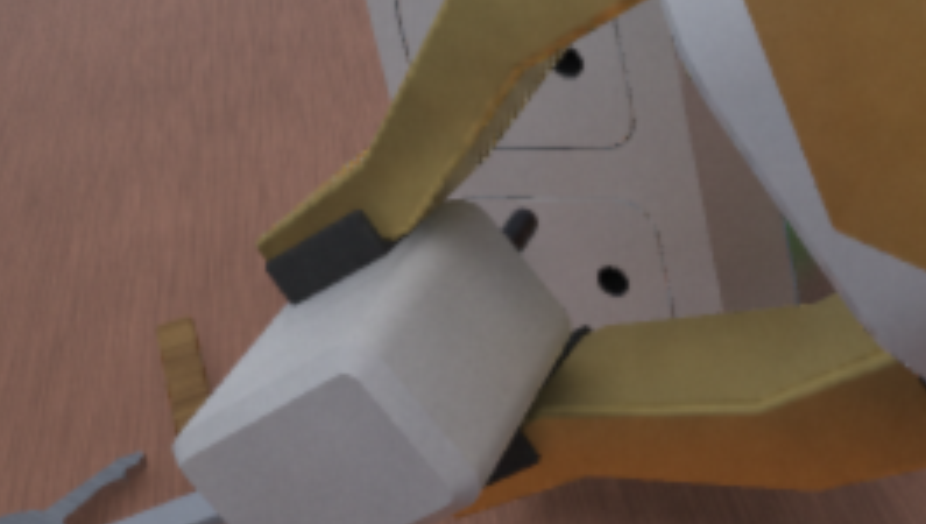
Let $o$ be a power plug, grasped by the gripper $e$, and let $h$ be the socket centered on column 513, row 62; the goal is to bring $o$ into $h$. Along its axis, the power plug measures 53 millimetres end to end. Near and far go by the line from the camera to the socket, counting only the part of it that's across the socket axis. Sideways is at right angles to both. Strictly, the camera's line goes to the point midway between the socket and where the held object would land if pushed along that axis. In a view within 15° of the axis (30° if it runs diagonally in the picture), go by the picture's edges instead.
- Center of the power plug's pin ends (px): (479, 245)
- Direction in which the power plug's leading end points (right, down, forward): [0.23, -0.38, 0.90]
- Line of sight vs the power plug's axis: 40°
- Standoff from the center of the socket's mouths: 33 mm
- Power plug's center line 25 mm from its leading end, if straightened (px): (396, 339)
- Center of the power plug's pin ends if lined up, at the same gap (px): (416, 157)
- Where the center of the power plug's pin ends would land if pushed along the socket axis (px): (570, 143)

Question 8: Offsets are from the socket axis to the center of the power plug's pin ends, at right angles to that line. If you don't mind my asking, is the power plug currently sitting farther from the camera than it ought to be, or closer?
farther

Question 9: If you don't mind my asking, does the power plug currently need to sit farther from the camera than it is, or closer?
closer

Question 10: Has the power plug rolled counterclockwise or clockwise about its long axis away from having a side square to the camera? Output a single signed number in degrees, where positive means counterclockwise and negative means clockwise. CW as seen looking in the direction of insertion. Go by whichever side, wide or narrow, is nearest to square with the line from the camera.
-20

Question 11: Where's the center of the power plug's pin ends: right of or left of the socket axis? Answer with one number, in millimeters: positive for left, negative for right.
-16

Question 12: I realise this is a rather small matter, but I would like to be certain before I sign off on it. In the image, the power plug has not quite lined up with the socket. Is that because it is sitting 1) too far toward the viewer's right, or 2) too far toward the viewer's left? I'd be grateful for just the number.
1

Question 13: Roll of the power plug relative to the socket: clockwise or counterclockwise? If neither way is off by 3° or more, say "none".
Counterclockwise

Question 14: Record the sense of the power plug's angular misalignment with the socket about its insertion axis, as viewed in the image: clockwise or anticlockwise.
anticlockwise

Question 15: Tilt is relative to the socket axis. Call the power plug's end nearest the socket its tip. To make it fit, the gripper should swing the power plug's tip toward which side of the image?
Right
